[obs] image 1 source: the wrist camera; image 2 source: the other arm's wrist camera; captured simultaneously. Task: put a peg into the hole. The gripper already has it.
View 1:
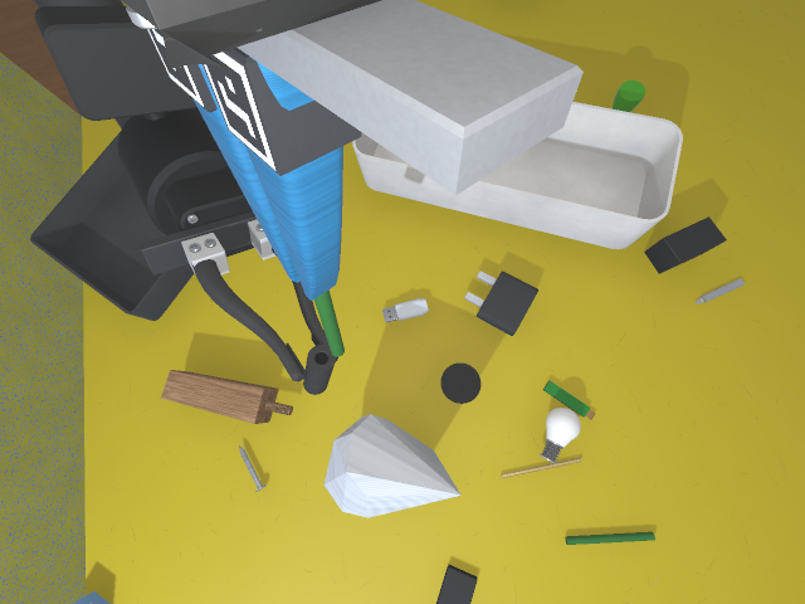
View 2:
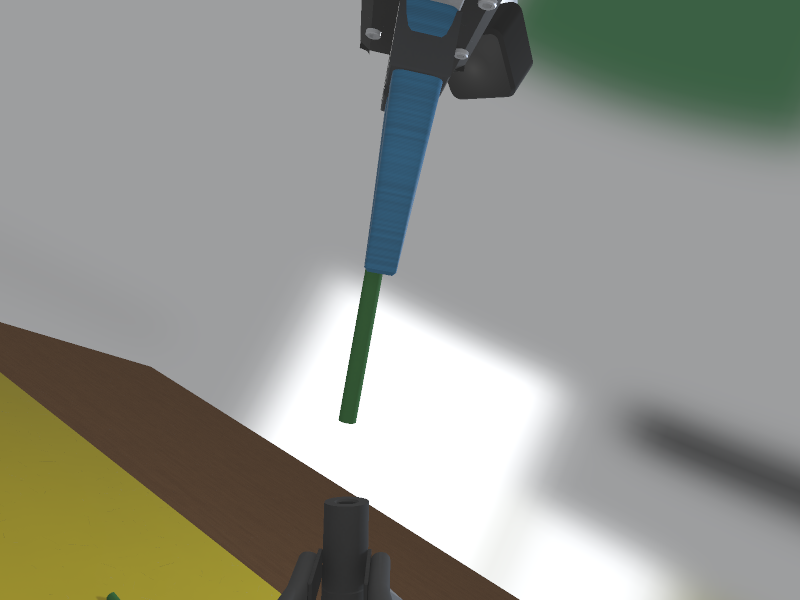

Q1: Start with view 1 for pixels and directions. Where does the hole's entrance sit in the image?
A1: (321, 357)

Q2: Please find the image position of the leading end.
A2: (337, 350)

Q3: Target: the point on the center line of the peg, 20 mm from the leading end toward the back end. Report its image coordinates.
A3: (330, 324)

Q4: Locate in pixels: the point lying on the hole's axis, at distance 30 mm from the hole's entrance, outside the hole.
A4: (328, 329)

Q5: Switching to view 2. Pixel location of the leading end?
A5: (347, 420)

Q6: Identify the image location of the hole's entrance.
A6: (346, 501)

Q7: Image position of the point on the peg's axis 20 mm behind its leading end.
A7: (358, 357)

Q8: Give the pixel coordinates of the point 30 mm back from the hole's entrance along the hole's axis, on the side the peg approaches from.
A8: (349, 394)

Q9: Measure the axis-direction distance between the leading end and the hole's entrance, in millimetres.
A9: 22.0

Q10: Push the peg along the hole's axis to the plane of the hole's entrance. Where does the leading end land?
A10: (345, 495)

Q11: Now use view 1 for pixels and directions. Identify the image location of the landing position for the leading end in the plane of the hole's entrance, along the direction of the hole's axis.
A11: (331, 369)

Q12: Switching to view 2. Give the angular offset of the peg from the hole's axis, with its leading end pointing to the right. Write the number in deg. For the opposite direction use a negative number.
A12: -9

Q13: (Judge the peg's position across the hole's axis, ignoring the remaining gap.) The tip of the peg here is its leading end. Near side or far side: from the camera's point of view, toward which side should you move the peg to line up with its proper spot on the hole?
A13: Near side

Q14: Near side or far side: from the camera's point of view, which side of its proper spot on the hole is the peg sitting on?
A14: Far side

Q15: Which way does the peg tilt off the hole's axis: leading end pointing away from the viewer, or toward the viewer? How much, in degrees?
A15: 13° away

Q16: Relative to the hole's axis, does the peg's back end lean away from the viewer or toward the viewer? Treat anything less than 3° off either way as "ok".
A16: Toward

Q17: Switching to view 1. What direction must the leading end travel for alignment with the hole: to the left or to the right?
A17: Left
